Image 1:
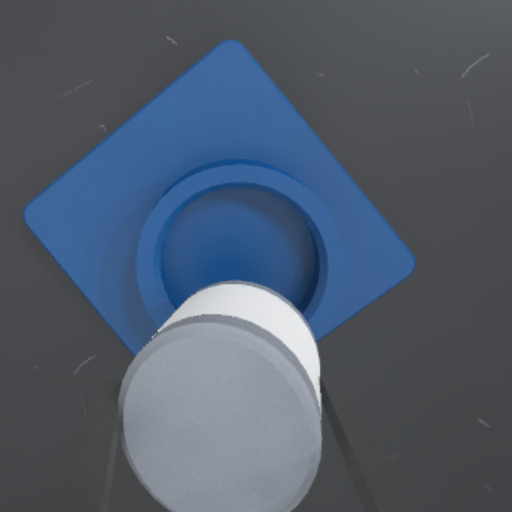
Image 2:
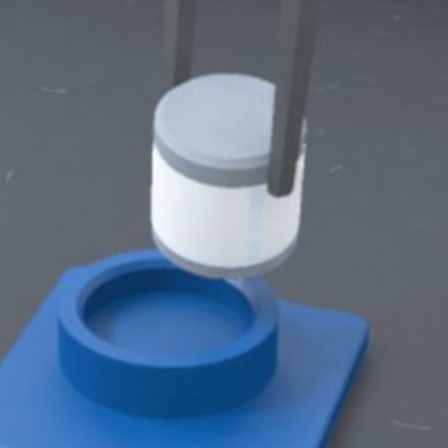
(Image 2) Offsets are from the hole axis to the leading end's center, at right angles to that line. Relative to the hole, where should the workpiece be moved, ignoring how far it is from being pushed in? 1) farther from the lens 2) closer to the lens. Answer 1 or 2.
2
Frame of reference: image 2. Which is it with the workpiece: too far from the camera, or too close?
Too far from the camera, 10.5 mm.
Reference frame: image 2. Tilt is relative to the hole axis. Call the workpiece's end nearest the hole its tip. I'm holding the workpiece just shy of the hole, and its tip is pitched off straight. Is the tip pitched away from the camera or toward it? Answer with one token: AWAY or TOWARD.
AWAY
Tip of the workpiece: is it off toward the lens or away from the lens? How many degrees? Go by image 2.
Away from the lens, 12°
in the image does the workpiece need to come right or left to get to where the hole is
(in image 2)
left
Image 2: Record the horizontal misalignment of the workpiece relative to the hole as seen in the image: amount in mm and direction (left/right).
15.6 mm right
